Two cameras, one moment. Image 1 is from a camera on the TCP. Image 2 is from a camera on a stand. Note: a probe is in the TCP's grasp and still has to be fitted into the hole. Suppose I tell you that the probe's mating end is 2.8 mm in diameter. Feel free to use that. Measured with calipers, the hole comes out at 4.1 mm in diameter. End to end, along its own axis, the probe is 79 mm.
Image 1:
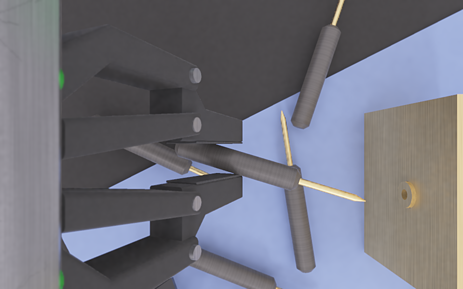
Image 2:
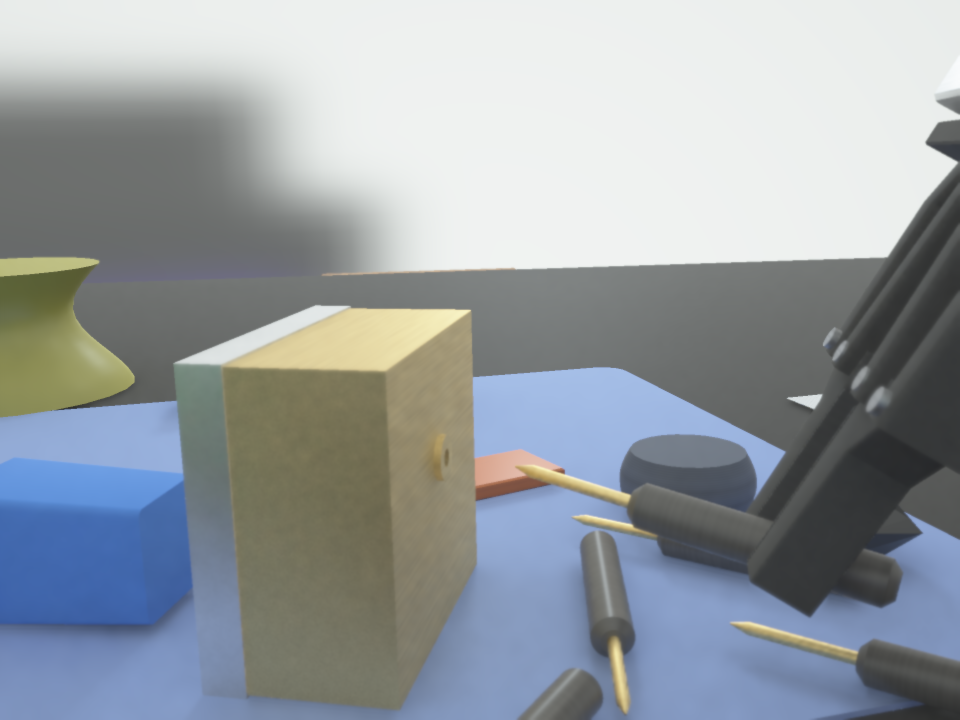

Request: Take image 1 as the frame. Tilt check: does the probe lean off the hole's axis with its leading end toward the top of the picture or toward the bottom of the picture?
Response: down
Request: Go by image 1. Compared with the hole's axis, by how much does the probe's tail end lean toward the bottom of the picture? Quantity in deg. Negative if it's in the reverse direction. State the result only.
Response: -18
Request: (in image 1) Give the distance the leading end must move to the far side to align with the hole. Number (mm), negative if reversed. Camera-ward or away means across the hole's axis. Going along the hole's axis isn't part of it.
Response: -3
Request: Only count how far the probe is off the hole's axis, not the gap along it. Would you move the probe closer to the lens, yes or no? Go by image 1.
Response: Yes
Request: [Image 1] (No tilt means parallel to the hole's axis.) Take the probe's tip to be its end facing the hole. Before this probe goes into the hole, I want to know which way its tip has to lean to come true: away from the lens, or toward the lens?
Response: Away from the lens
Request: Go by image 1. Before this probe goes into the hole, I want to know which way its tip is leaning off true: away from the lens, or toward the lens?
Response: Toward the lens
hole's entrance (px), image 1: [404, 194]
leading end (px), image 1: [365, 201]
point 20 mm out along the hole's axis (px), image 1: [354, 194]
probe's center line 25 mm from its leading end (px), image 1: [303, 182]
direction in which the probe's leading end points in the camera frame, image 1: [0.95, 0.28, -0.10]
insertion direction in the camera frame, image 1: [1.00, 0.00, 0.06]
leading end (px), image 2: [515, 466]
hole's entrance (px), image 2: [446, 457]
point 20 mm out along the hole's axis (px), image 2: [537, 461]
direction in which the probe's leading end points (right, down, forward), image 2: [-0.87, -0.23, 0.44]
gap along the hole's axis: 15 mm
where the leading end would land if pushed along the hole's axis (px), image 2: [450, 463]
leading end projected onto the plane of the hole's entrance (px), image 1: [401, 200]
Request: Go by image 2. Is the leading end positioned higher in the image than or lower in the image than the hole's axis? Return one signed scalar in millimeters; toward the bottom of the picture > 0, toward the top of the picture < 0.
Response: 1
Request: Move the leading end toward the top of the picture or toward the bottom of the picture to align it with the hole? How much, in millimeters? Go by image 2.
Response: 1 mm up
